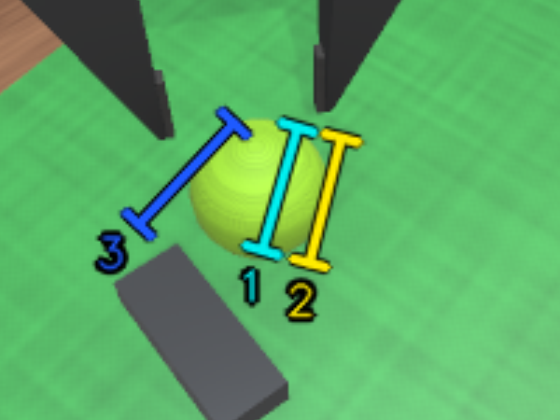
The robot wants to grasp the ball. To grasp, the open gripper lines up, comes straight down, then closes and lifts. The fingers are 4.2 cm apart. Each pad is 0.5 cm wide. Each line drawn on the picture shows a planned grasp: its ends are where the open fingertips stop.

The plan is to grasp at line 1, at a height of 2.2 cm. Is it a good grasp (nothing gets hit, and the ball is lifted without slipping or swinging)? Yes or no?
Yes
